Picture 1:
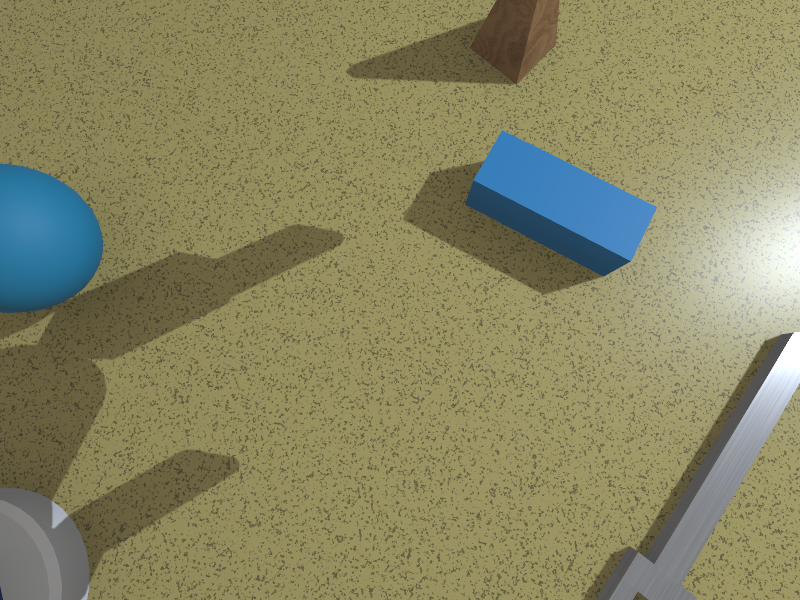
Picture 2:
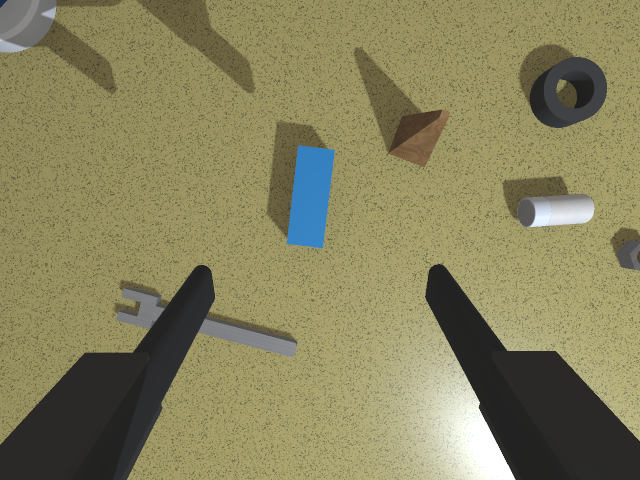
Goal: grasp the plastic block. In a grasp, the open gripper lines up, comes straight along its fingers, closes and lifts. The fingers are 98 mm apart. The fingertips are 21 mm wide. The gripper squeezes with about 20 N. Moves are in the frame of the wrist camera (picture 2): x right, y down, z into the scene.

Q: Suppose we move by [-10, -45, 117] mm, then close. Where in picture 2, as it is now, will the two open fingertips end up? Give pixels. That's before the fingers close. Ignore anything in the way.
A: [247, 209] and [367, 209]

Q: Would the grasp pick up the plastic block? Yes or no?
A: No
